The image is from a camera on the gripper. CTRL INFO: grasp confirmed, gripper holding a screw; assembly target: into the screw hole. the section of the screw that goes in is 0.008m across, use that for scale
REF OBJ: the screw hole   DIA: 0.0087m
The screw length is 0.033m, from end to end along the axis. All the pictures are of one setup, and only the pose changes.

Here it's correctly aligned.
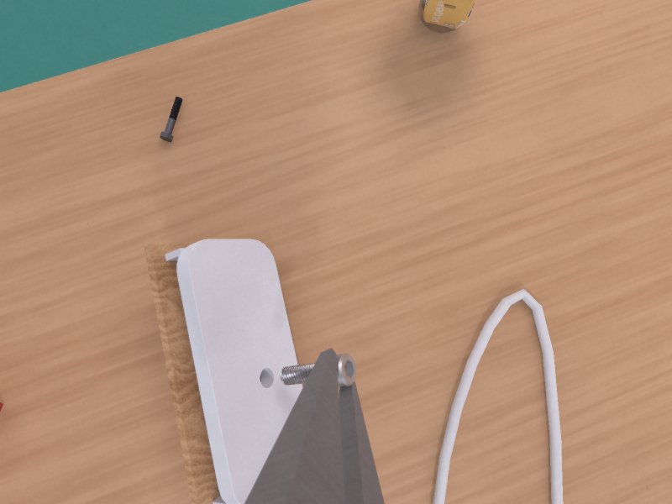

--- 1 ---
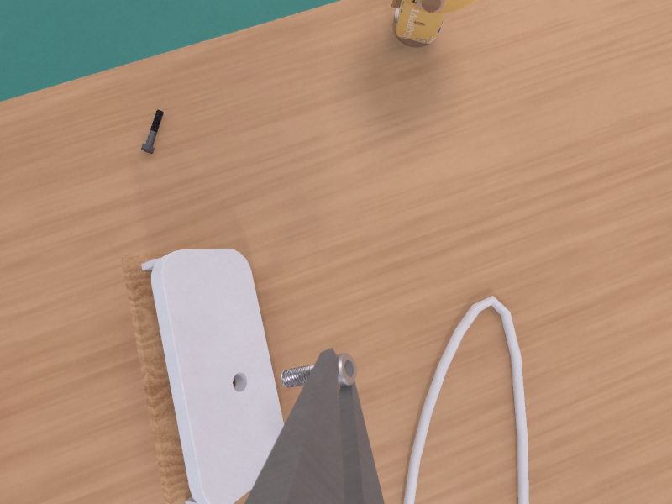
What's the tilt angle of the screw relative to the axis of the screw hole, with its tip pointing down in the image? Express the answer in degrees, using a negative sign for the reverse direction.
+2

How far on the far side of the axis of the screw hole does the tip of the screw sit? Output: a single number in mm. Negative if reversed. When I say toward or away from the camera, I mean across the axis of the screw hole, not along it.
+1.5

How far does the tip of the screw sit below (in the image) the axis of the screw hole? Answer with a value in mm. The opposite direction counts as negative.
+0.5
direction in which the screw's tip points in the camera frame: [-0.82, 0.28, 0.51]

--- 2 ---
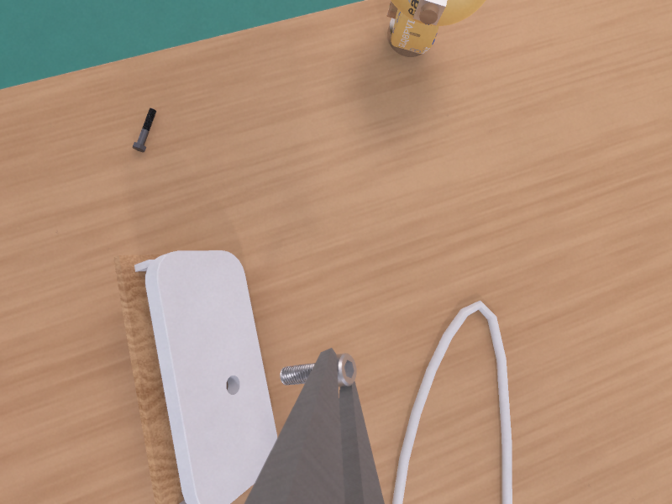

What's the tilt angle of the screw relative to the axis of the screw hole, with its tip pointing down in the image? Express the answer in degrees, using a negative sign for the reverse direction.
0

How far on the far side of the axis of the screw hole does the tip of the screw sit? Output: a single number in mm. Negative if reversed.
+1.5

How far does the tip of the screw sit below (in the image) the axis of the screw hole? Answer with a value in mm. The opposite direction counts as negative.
-1.6
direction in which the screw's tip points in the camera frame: [-0.83, 0.24, 0.51]
